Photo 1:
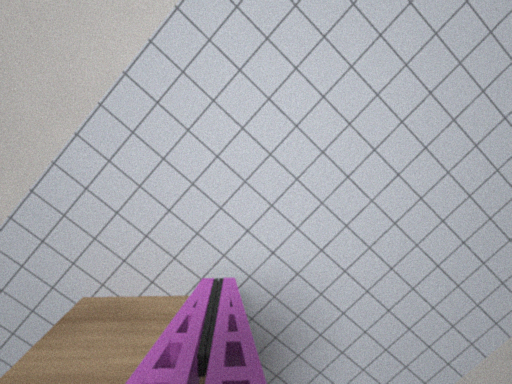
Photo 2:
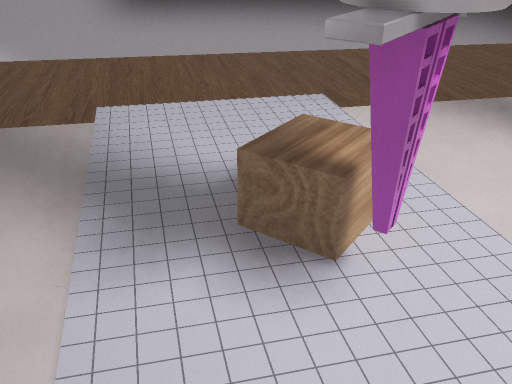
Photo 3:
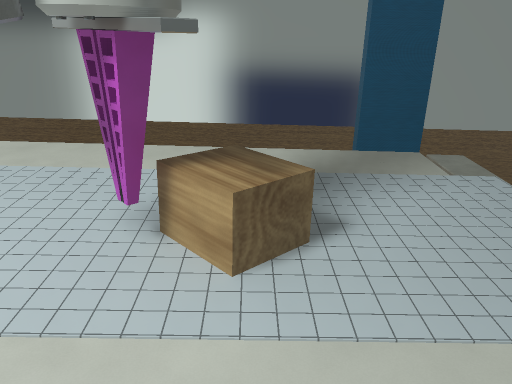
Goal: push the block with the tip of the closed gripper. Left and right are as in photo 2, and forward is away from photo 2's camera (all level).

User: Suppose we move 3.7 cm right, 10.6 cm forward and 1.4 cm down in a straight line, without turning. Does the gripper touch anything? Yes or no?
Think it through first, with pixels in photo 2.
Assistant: Path of the gripper's tip: [384, 226] to [400, 162]
Height above the table: 2.8 cm to 1.4 cm
After 6.6 cm, a finger hits the block at [387, 142].
Answer: Yes
